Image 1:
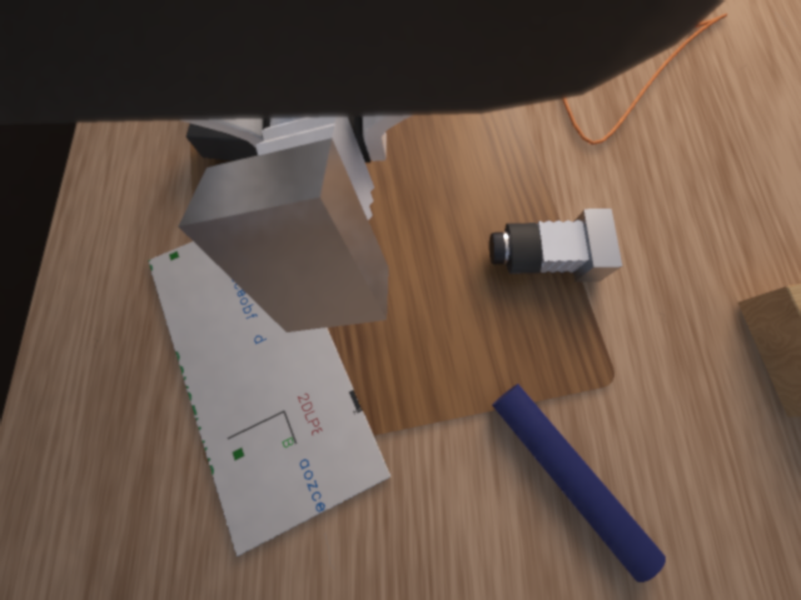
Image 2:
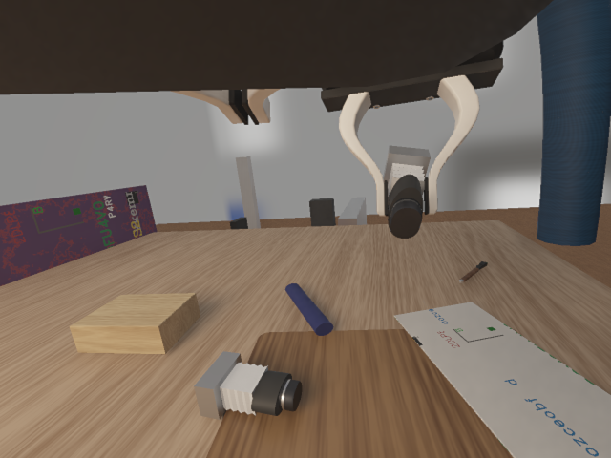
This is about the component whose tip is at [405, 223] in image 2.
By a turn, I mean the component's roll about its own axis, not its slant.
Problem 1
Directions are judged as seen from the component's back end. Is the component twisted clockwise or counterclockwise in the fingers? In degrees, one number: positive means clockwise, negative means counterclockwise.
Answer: -13
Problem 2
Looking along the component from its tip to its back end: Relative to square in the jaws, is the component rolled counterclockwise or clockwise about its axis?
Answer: clockwise
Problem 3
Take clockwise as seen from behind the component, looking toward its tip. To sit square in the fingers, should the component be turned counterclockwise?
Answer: no
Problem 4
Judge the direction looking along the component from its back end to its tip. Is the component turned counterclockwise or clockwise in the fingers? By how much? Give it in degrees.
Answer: counterclockwise, 13 degrees
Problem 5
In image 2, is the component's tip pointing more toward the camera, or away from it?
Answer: toward
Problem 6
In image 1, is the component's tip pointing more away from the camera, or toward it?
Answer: away
